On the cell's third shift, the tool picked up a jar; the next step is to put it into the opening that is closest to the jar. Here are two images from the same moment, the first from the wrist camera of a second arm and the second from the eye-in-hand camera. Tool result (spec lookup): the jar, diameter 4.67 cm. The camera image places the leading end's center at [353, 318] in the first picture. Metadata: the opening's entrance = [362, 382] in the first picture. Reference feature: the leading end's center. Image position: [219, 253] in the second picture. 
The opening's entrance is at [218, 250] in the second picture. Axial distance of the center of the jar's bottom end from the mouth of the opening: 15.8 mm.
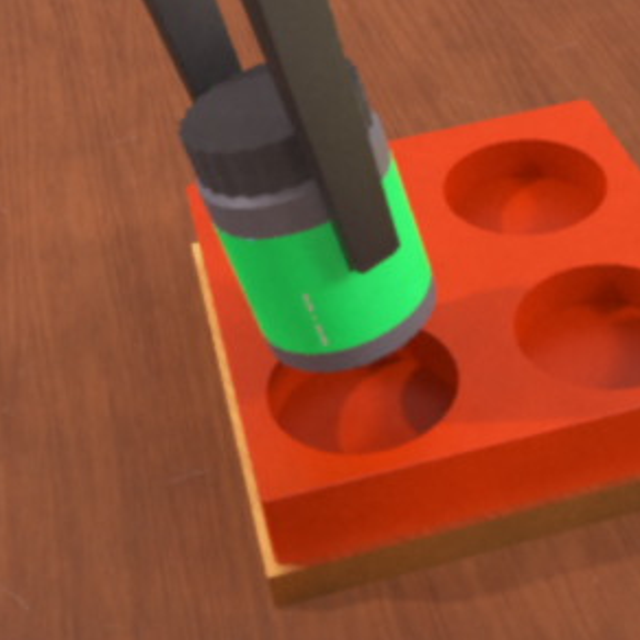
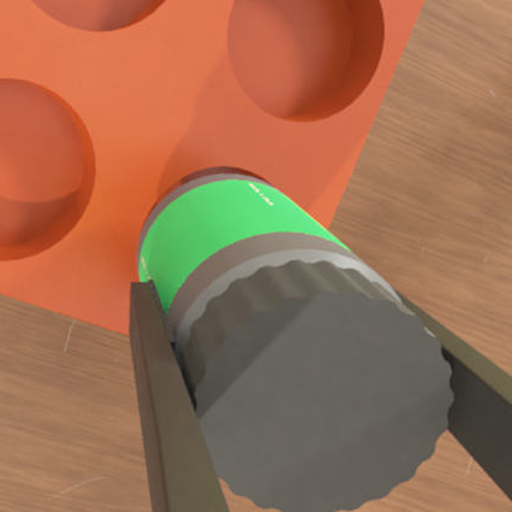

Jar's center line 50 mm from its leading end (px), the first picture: [290, 158]
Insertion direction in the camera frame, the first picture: [0.08, 0.74, 0.67]
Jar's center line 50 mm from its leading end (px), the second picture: [287, 355]
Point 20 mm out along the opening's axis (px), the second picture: [251, 271]
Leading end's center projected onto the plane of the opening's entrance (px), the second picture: [196, 238]
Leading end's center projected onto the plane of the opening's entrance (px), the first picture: [359, 361]
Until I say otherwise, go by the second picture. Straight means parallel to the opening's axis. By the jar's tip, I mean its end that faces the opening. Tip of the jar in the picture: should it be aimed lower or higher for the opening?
lower
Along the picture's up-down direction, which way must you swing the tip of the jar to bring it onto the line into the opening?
Downward
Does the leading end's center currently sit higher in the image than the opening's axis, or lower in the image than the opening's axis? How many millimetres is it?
Higher, 4.3 mm
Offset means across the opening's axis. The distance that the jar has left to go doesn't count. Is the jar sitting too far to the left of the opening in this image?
Yes
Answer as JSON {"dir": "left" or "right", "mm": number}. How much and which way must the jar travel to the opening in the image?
{"dir": "right", "mm": 7.3}
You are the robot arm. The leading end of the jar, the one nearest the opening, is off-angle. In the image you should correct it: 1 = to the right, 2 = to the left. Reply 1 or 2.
2
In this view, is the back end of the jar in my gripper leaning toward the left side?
Yes
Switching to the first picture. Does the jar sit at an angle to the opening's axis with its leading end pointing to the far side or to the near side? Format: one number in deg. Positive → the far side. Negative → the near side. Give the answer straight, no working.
-6
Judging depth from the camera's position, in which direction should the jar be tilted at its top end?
Toward the camera's position
